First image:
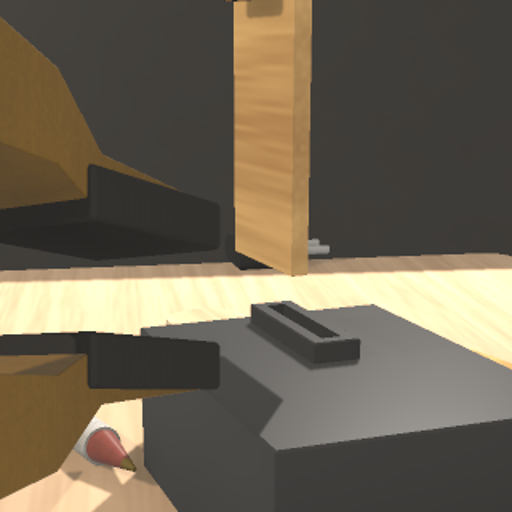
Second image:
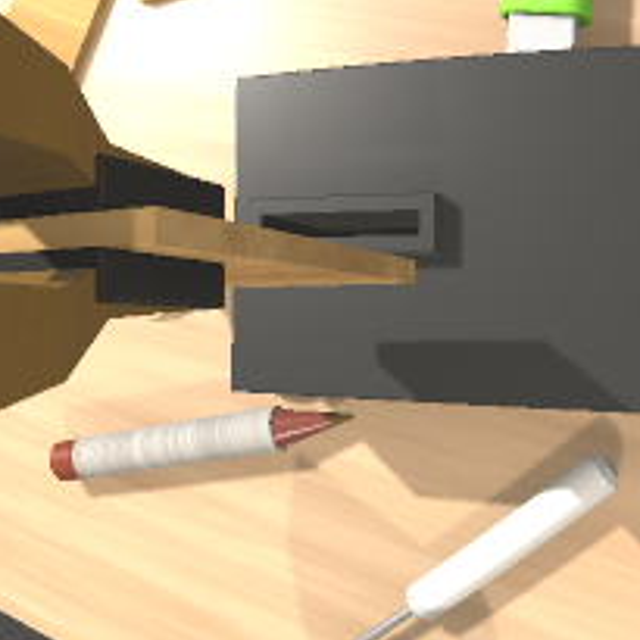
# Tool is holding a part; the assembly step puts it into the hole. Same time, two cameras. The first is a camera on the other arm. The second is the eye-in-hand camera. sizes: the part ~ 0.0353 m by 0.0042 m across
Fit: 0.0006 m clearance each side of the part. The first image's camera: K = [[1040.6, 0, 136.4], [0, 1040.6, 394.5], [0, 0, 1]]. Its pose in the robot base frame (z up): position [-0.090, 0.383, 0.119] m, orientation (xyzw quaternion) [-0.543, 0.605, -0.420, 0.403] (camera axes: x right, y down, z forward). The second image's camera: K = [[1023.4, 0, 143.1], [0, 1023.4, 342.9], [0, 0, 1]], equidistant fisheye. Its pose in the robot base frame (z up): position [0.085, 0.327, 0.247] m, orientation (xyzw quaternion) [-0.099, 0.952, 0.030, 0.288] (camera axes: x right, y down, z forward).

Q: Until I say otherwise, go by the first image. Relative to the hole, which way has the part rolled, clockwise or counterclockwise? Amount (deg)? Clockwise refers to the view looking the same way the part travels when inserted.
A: Counterclockwise, 2°
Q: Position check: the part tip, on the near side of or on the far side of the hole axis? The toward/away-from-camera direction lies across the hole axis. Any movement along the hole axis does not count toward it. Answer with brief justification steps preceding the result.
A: The first image: leading end at [269, 262], hole at [301, 319]
The second image: leading end at [328, 274], hole at [337, 224]
Let g be the gap along the axis, d the offset away from the first image's camera, and s the offset to the right in the first image
s ≈ -8.5 mm
In the first image it looks 14.3 mm out along the axis: 0.97 g + 0.25 d = 14.3
In the second image it looks -0.8 mm out along the axis: 0.4 g + 0.91 d - 0.13 s = -0.8
Solving: g = 17.2 mm, d = -9.7 mm
Answer: Near side
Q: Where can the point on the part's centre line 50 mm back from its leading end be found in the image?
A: [270, 53]
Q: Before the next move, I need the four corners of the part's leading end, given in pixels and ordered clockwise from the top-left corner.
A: [235, 251], [249, 249], [307, 275], [291, 277]
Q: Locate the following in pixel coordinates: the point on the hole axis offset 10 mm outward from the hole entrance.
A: [302, 282]
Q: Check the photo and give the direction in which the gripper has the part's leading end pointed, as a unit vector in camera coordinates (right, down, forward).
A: [0.04, 0.95, 0.32]
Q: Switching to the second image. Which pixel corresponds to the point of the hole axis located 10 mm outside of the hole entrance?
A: [318, 219]
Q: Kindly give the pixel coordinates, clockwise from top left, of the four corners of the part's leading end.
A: [248, 266], [415, 260], [415, 282], [248, 287]
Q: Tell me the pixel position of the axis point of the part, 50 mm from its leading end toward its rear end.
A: [196, 256]
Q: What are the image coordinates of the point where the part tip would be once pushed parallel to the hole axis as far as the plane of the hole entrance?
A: [361, 279]
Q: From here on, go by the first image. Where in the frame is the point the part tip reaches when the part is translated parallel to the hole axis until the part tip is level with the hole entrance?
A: [268, 329]
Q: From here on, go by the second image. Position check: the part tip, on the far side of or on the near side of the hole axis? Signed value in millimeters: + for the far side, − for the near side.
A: -7.9
